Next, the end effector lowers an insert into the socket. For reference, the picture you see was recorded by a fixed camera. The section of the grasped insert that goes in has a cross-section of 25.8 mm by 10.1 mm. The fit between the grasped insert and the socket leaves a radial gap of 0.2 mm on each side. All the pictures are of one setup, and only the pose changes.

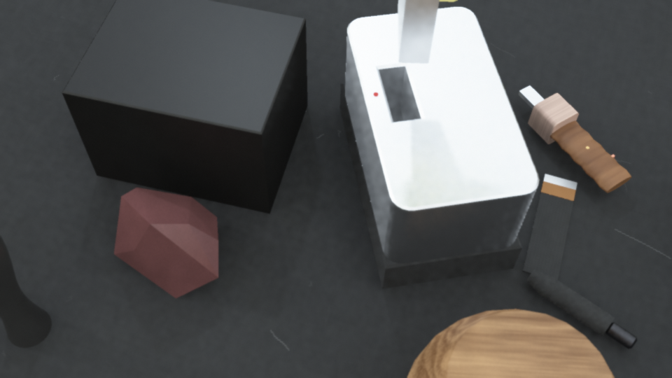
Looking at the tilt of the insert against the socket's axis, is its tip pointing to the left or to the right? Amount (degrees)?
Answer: 0.0°
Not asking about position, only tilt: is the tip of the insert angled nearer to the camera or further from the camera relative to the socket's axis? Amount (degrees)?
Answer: 0.0°
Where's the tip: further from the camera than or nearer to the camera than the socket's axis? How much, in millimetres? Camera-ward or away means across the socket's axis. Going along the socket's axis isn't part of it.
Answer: 0 mm
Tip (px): [412, 36]

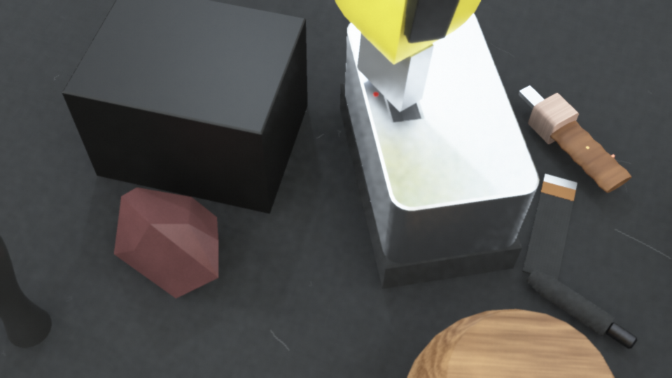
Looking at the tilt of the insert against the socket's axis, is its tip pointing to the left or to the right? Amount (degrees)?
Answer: Left, 2.1°
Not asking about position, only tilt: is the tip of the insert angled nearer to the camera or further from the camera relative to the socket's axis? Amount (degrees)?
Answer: Nearer, 0.8°
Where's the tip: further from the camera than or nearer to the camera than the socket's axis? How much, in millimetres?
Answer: Nearer, 1 mm
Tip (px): [388, 85]

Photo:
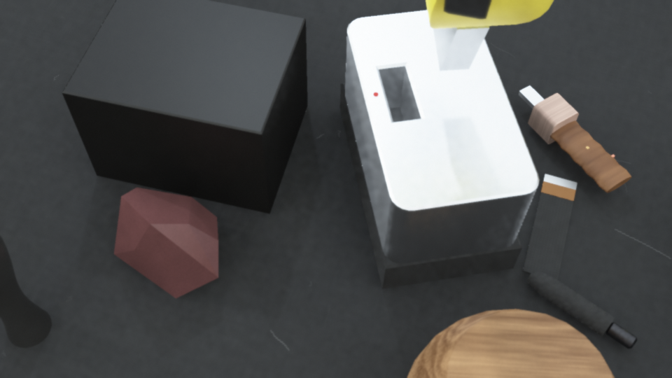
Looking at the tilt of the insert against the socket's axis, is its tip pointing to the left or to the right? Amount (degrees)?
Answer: Left, 5.5°
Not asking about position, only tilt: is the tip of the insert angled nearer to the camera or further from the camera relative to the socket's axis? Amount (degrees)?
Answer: Further, 14.4°
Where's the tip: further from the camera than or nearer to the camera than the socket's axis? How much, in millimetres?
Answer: Further, 4 mm
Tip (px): [448, 38]

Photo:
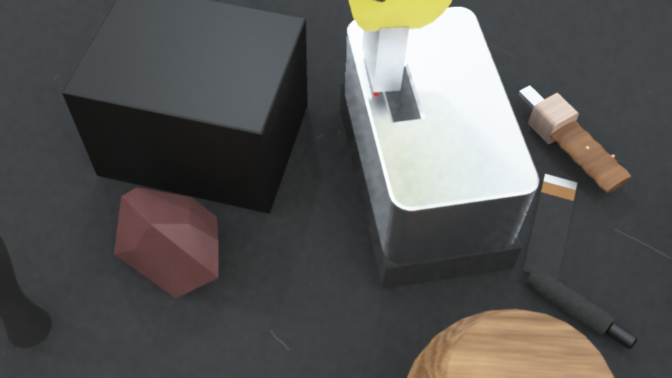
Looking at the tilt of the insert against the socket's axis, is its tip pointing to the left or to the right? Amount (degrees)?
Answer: Left, 0.8°
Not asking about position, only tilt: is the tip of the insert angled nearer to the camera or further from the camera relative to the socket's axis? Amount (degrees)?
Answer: Nearer, 8.5°
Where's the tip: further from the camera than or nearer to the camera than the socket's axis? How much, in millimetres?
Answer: Further, 6 mm
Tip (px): [380, 70]

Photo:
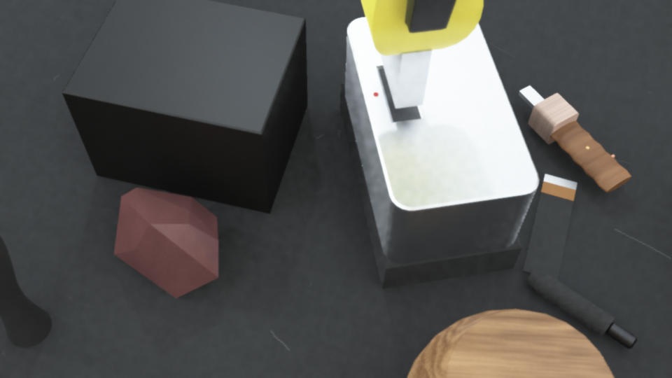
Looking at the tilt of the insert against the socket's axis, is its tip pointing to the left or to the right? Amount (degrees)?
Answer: 0.0°
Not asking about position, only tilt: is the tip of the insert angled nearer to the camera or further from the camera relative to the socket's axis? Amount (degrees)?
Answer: 0.0°
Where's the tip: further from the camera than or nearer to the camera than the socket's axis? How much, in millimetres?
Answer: 0 mm
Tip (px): [400, 81]

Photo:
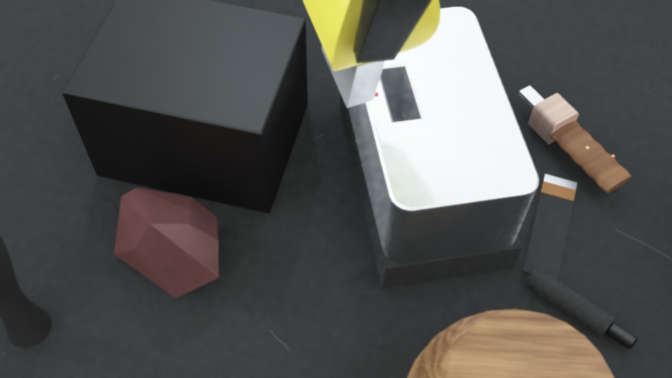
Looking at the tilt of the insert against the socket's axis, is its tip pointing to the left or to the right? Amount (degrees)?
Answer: Left, 6.0°
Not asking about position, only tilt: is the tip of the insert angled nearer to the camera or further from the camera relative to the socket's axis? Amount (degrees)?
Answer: Further, 10.3°
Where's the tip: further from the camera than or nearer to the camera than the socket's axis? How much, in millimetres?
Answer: Nearer, 2 mm
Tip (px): [346, 76]

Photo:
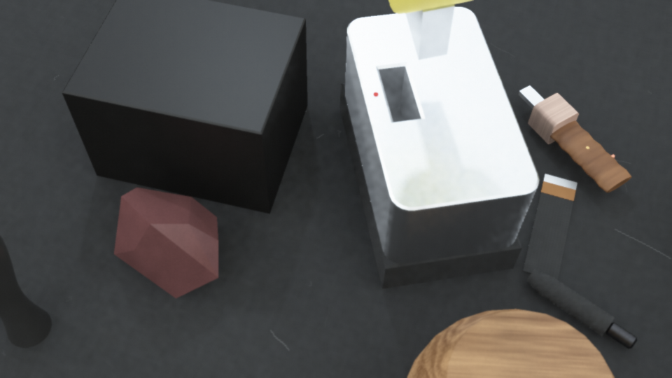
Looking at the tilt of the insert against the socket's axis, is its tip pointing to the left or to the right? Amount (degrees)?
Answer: Right, 1.9°
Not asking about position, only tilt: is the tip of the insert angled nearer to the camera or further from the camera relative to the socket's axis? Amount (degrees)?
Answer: Further, 11.4°
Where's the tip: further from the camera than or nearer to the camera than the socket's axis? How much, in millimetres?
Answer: Further, 8 mm
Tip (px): [423, 28]

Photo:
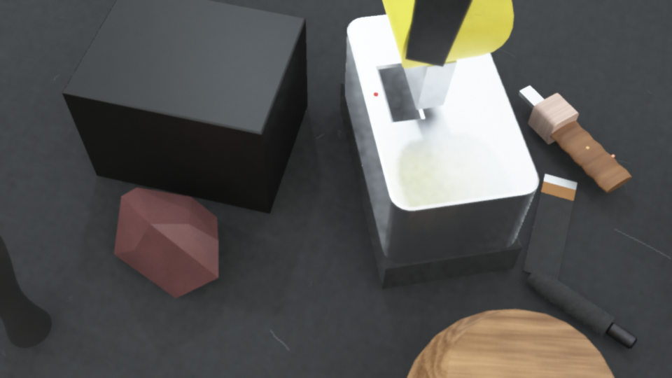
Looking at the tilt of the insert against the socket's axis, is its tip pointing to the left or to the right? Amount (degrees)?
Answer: Left, 2.7°
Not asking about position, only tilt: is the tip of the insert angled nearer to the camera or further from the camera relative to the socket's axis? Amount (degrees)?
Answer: Further, 8.6°
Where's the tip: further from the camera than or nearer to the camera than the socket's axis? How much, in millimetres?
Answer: Further, 2 mm
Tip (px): [420, 79]
